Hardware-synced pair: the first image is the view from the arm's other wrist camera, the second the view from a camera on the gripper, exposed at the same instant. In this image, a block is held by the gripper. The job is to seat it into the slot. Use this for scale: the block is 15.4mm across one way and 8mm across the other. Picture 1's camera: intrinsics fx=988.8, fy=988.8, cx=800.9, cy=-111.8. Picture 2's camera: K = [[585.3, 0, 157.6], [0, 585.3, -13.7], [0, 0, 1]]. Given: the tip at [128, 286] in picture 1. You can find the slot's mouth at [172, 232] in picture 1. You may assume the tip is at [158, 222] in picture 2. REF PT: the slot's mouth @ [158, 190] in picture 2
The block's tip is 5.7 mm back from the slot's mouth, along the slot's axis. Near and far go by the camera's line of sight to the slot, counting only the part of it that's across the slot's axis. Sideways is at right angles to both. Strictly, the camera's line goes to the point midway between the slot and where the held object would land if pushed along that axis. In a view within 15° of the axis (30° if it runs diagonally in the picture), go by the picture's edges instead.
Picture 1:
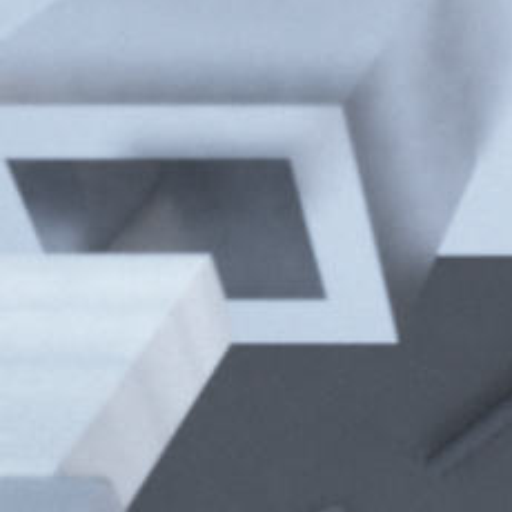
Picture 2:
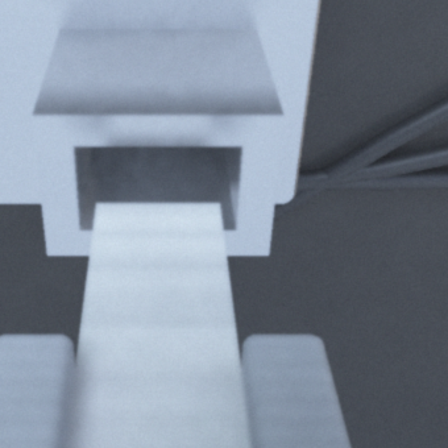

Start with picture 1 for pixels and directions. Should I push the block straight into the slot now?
Yes. It's lined up and straight, so guide it straight in.
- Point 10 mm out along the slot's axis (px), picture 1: [92, 333]
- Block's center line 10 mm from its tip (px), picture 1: [36, 403]
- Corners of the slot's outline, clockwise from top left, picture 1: [3, 158], [289, 158], [328, 300], [63, 300]
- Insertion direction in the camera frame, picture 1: [0.00, -0.42, 0.91]
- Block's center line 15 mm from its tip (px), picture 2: [158, 333]
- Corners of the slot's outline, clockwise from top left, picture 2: [73, 146], [242, 146], [236, 230], [79, 230]
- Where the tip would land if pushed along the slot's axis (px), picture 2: [158, 190]
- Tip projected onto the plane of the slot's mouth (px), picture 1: [172, 232]

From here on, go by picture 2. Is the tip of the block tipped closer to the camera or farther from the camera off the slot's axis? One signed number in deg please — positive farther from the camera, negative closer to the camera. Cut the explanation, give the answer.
0
